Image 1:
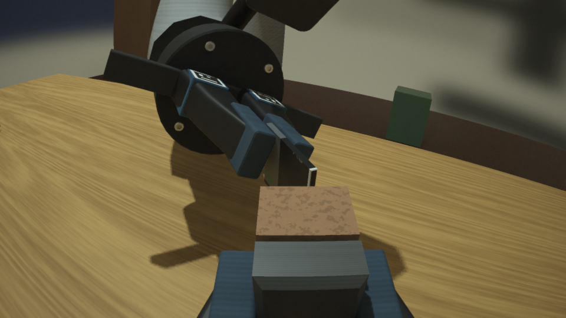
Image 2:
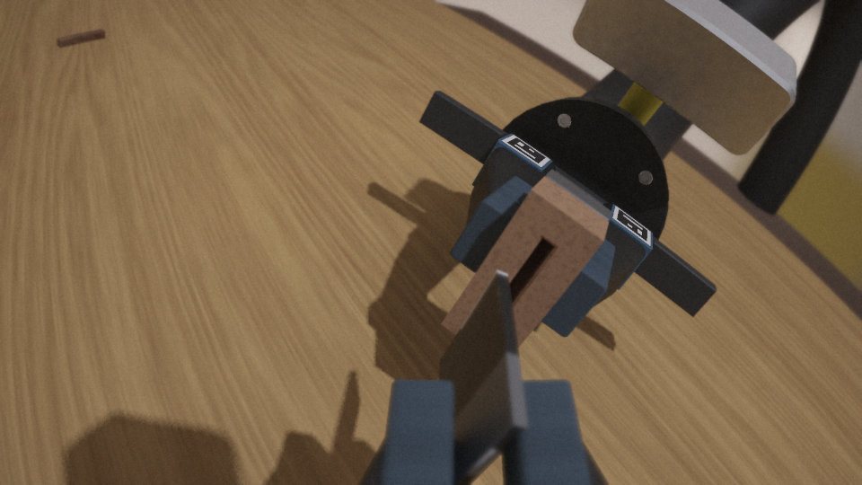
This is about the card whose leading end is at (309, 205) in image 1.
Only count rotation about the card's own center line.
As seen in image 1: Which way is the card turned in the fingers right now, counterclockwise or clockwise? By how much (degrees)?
24 degrees counterclockwise
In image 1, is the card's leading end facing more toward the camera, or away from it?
Toward
